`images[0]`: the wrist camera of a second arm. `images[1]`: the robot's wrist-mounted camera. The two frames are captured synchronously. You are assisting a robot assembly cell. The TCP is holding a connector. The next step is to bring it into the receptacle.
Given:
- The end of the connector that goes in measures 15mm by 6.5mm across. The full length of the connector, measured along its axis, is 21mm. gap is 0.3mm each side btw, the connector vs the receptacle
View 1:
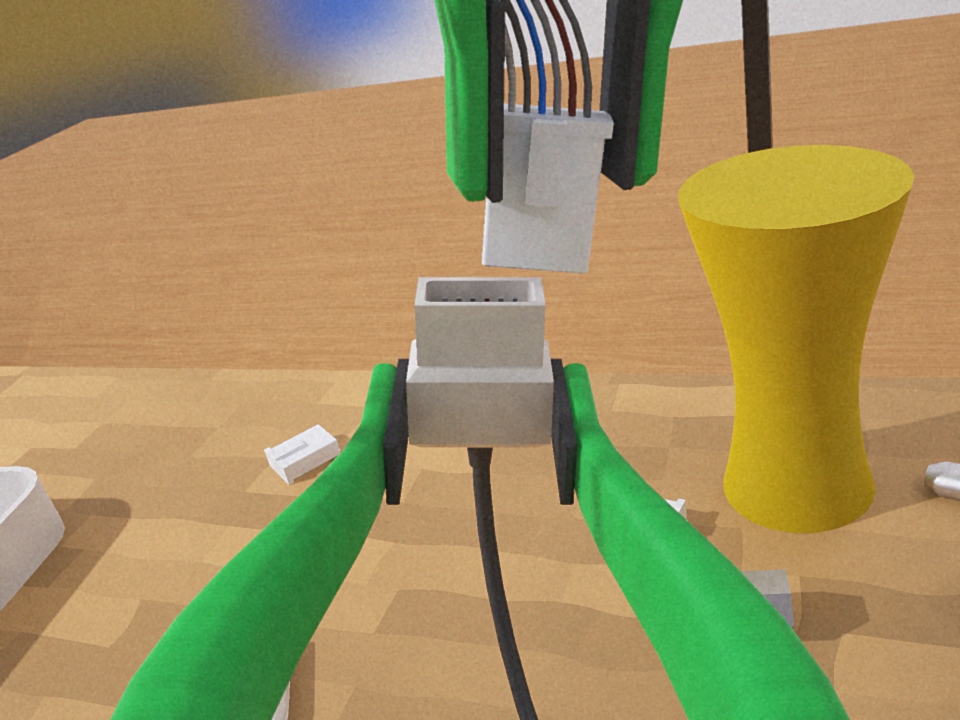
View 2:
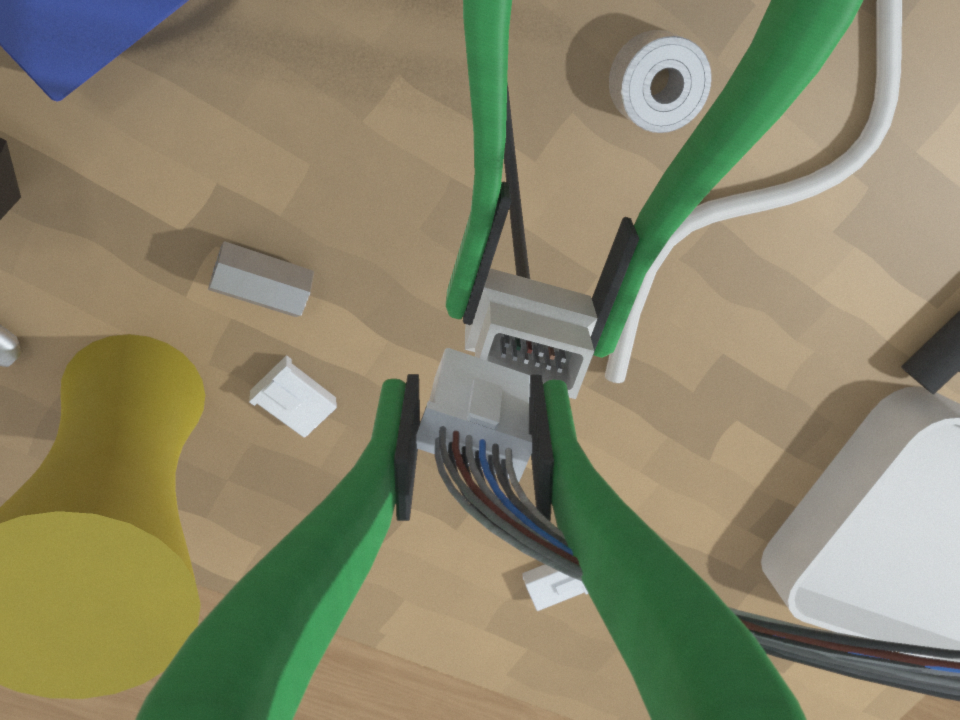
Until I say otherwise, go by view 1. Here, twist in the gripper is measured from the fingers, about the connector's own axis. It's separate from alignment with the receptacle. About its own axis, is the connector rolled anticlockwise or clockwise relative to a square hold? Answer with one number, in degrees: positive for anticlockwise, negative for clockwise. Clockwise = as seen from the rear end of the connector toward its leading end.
-19
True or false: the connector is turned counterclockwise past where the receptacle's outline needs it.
False
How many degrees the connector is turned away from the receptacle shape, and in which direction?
3° clockwise
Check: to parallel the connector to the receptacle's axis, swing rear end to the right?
No
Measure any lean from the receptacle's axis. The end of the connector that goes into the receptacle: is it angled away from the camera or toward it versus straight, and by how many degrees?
Toward the camera, 2°
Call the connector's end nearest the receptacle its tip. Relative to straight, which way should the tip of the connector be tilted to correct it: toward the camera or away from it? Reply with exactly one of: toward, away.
away
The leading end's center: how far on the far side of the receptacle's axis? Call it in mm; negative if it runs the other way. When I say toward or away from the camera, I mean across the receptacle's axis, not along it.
4.0
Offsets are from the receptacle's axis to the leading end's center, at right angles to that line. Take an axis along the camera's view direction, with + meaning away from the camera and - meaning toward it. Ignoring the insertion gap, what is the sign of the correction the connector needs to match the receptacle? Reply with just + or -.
-
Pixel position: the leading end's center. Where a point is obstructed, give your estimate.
[534, 262]
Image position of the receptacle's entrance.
[480, 291]
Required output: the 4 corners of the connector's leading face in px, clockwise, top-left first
[483, 250], [585, 257], [587, 274], [481, 266]
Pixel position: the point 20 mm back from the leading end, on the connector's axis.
[548, 122]
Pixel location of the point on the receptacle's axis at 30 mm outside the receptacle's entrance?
[480, 73]
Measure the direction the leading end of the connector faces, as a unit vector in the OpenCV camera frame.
[-0.06, 0.88, 0.47]
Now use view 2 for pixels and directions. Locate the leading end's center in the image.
[482, 377]
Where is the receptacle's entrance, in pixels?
[534, 362]
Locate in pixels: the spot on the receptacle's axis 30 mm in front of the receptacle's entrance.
[546, 458]
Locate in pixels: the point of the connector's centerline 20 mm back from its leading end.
[474, 440]
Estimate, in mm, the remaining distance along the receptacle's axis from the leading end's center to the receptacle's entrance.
2.8 mm
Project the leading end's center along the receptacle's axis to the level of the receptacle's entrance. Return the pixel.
[482, 369]
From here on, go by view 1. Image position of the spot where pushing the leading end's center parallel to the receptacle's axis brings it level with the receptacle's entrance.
[533, 280]
